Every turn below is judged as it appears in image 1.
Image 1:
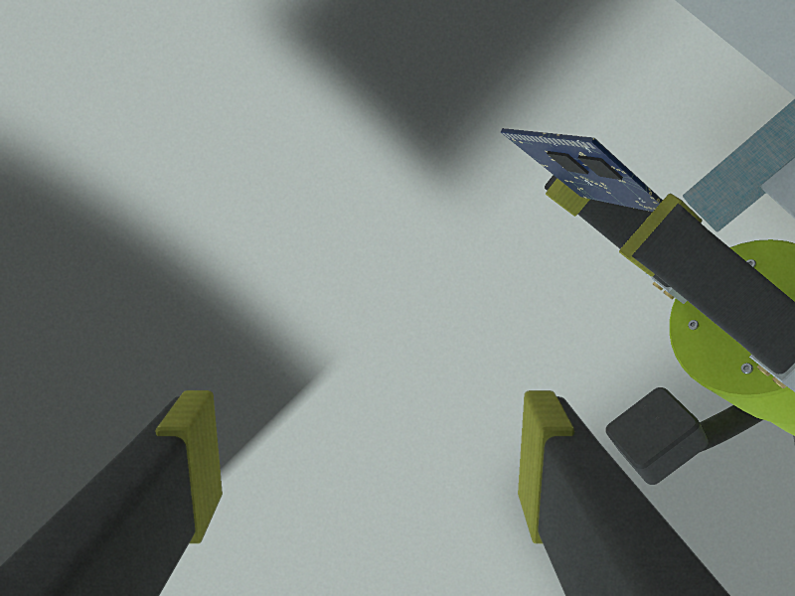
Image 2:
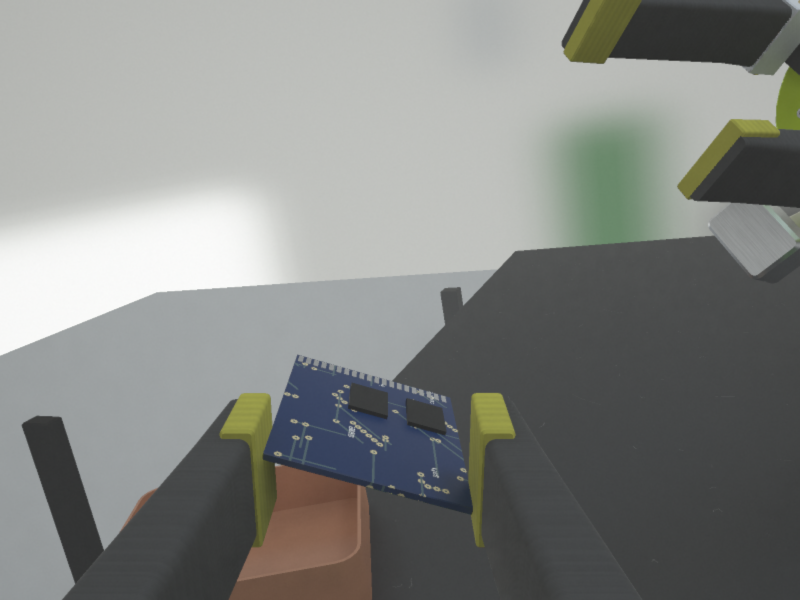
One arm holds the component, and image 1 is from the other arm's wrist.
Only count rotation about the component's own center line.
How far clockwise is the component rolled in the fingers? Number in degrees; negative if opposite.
-18
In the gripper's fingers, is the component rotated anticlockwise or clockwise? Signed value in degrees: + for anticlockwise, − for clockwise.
18
